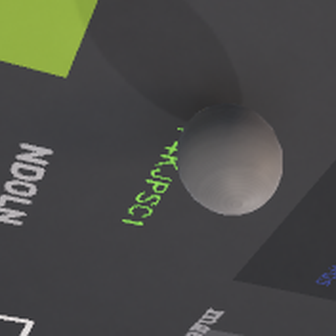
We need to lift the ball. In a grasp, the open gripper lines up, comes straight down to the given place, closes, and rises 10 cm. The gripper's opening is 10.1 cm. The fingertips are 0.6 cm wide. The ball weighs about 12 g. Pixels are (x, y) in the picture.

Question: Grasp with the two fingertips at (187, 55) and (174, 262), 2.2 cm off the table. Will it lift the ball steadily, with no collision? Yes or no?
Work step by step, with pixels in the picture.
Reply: Way in: clear.
The fingers overlap it by 0.6 cm from their tips.
They meet a corner or a slope.
That's too steep for friction to hold.
Answer: No
